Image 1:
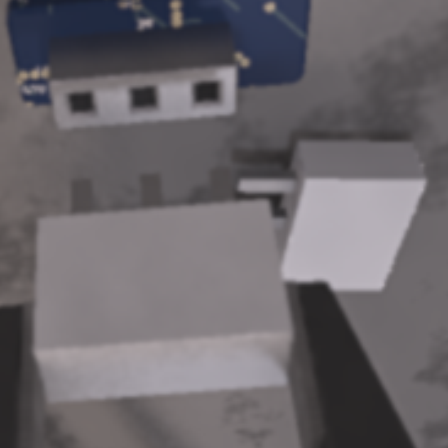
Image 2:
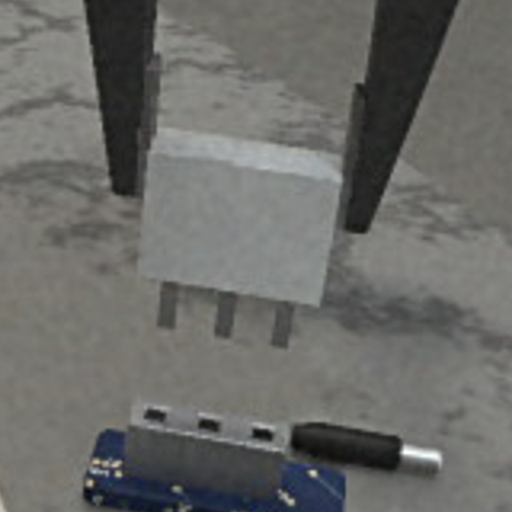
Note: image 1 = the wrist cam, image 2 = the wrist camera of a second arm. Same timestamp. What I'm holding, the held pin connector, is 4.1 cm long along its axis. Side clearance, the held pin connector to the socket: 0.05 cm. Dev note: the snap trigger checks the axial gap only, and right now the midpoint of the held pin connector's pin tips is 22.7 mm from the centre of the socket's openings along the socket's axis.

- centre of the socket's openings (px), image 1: x=144, y=99
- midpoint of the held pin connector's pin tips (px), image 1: x=150, y=181
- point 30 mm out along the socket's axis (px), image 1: x=152, y=210
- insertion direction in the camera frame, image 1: [-0.04, -0.80, 0.60]
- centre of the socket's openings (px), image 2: x=209, y=422
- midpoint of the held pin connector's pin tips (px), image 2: x=223, y=333
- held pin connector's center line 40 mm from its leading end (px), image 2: x=247, y=156
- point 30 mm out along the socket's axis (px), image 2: x=227, y=303
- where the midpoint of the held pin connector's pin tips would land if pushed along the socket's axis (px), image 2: x=209, y=422
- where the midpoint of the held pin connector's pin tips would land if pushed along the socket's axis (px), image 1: x=144, y=99

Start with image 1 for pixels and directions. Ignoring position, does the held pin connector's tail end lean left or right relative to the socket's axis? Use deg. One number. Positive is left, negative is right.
0.0

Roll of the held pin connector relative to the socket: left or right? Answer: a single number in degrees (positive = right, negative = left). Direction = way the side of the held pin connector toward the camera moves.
0.0
